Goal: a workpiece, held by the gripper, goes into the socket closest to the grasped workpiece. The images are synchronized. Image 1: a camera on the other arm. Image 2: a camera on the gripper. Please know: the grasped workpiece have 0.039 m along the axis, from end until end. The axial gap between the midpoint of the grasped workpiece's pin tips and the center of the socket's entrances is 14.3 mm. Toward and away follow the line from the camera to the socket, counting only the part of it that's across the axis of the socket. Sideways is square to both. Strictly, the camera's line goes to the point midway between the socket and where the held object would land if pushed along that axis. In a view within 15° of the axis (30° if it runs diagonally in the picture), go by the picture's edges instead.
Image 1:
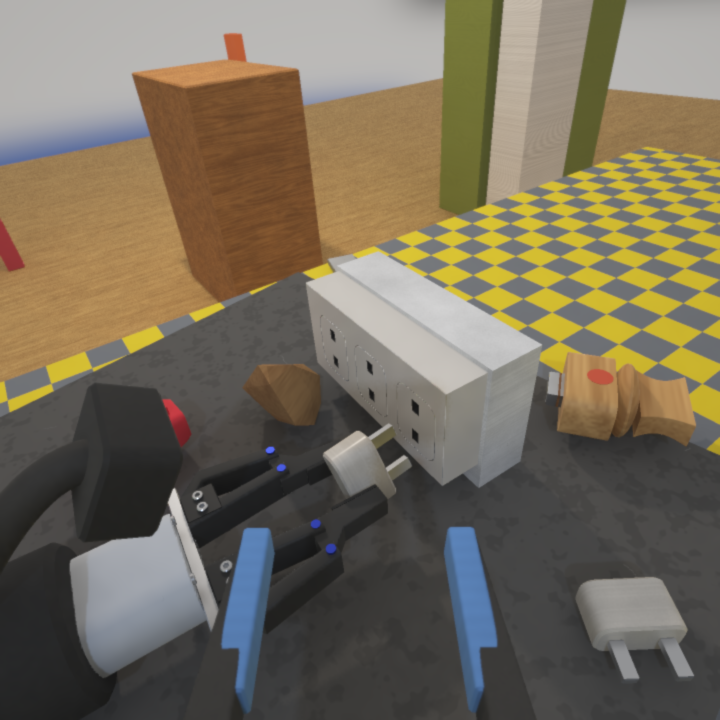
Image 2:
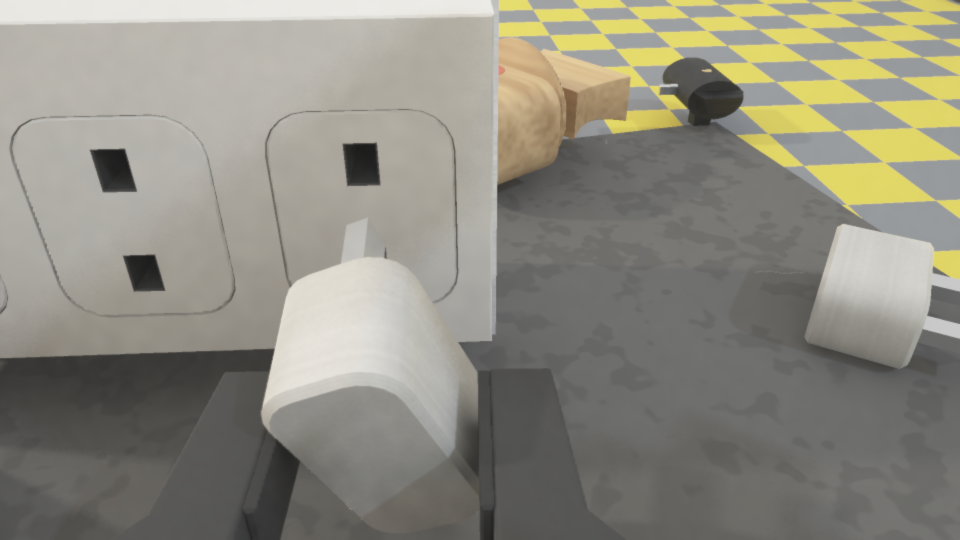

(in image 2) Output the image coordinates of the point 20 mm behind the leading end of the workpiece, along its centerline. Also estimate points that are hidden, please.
[389, 363]
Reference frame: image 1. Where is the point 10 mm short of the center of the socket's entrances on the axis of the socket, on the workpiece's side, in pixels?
[400, 429]
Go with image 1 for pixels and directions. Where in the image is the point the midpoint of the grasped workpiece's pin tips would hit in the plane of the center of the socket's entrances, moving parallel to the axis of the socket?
[421, 433]
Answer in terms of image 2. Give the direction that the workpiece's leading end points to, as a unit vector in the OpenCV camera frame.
[-0.04, -0.68, 0.73]
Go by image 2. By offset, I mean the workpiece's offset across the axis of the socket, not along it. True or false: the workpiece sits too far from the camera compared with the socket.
True
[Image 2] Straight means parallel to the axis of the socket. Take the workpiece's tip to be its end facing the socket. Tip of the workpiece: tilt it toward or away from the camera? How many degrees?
Away, 10.4°
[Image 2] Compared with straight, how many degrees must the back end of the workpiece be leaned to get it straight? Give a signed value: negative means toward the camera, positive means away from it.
-10.4°
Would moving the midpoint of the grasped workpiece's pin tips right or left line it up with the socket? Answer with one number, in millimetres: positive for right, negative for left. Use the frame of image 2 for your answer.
-6.4
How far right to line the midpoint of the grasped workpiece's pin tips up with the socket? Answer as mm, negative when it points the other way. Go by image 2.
-6.4
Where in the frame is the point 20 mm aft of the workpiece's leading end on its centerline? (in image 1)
[371, 465]
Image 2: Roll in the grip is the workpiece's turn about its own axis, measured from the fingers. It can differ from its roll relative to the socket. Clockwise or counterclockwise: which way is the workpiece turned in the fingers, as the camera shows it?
counterclockwise
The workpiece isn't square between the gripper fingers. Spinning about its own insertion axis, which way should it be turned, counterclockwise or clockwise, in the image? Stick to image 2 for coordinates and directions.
clockwise
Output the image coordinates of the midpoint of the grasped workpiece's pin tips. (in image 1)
[400, 444]
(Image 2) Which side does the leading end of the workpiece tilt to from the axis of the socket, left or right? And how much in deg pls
1.2 degrees left
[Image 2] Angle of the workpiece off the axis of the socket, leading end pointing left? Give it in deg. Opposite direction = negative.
1.2
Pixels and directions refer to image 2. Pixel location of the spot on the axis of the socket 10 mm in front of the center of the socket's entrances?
[362, 244]
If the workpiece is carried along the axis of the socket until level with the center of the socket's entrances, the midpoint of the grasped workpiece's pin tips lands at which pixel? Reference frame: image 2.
[398, 236]
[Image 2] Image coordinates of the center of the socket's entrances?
[367, 217]
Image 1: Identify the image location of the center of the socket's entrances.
[415, 422]
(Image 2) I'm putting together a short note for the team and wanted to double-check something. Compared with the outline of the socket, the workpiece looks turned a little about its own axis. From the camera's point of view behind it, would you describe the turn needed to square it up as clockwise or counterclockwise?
Clockwise
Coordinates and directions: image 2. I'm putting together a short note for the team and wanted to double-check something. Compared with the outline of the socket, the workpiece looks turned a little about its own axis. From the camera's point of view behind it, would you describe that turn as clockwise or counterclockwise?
Counterclockwise
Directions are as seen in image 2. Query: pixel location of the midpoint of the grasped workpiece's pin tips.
[395, 276]
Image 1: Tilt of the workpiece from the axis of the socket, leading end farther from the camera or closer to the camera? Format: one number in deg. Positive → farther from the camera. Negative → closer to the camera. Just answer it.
-8.6
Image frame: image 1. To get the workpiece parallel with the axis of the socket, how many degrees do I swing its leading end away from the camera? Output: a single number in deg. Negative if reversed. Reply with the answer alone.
8.6
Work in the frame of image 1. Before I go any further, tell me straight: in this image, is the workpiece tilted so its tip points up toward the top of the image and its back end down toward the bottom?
Yes
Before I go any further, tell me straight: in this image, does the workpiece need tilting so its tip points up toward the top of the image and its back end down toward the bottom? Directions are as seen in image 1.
No
